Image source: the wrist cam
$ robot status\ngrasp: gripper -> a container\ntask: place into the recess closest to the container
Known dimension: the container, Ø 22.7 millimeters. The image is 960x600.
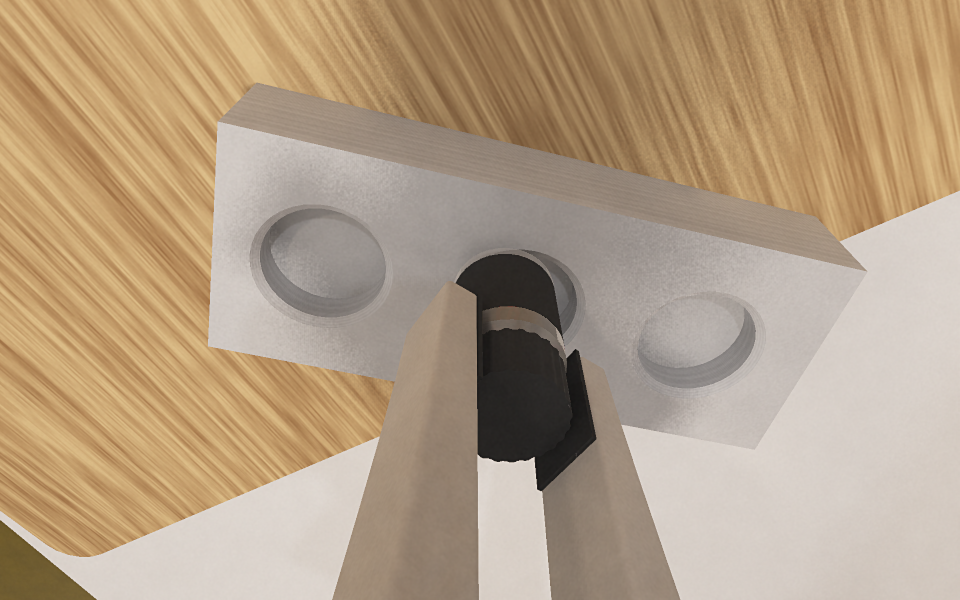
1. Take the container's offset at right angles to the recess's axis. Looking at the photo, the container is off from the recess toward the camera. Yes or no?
Yes
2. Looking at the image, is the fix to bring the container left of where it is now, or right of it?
The fix is to bring it right.
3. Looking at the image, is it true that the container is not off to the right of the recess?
Yes
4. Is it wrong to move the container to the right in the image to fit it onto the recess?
No
